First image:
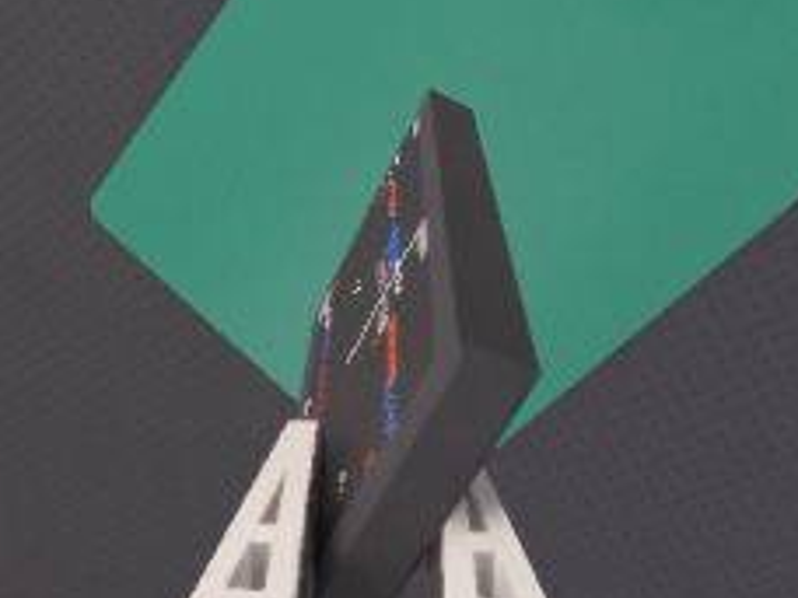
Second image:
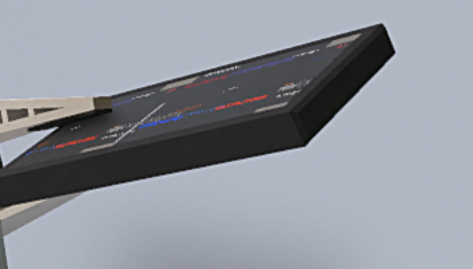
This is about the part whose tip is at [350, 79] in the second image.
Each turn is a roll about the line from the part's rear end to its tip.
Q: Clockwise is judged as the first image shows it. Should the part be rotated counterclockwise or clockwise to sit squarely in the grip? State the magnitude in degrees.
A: 24 degrees counterclockwise
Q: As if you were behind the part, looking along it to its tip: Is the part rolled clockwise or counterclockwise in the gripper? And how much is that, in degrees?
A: 24 degrees clockwise
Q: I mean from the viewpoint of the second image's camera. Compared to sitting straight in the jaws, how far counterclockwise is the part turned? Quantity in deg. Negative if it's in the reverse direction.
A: +24
